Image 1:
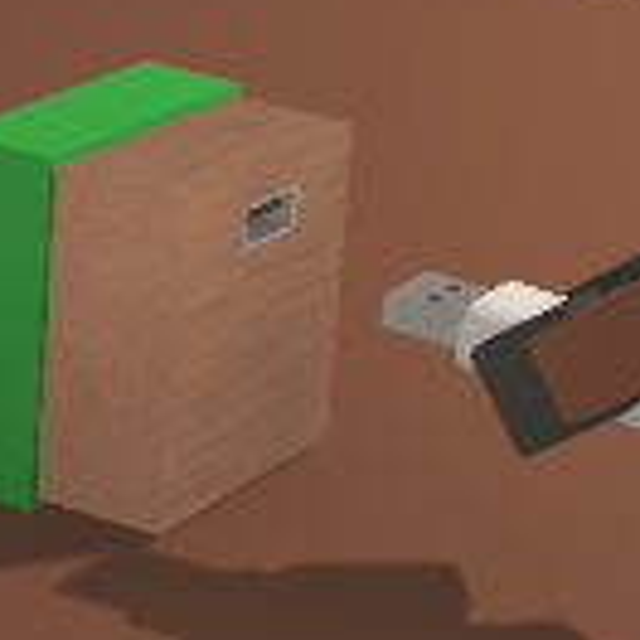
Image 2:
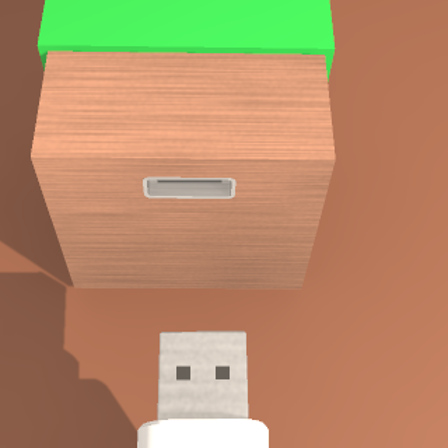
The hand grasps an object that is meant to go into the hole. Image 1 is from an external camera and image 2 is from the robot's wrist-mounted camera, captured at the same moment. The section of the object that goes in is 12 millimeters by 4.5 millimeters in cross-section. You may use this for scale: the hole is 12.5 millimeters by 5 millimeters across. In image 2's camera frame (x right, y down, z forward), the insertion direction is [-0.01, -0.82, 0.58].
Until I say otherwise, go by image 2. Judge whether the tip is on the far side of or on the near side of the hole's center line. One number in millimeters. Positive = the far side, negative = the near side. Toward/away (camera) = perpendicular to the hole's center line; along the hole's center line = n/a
6.9
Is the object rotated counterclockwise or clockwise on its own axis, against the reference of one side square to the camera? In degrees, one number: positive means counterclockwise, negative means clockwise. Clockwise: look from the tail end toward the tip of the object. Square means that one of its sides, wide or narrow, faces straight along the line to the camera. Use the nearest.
0
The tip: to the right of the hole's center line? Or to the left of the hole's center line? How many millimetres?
2.4 mm right
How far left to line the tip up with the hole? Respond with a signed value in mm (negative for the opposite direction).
2.4
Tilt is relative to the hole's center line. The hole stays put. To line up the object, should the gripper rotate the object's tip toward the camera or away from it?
Rotate the tip 4° away from the camera.
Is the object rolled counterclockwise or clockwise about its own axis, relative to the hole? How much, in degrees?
0 degrees
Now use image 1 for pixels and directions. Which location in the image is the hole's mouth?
(269, 218)
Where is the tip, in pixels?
(404, 296)
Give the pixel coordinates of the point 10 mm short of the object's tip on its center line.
(470, 318)
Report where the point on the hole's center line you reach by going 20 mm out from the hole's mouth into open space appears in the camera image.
(400, 252)
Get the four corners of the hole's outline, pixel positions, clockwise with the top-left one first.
(245, 211), (295, 189), (292, 224), (243, 247)
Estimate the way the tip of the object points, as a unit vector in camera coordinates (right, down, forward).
[-0.90, -0.25, 0.36]
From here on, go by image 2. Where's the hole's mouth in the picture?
(189, 188)
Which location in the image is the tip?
(203, 335)
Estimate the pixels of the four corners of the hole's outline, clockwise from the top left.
(146, 179), (231, 179), (230, 196), (148, 196)
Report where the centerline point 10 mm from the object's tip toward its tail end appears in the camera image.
(203, 409)
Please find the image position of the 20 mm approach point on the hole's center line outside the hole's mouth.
(186, 318)
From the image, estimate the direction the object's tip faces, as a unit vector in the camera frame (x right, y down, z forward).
[-0.02, -0.85, 0.53]
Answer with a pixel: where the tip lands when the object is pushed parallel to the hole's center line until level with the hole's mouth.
(204, 210)
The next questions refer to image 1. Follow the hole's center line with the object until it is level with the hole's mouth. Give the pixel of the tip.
(274, 262)
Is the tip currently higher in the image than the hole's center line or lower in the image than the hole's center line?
Lower
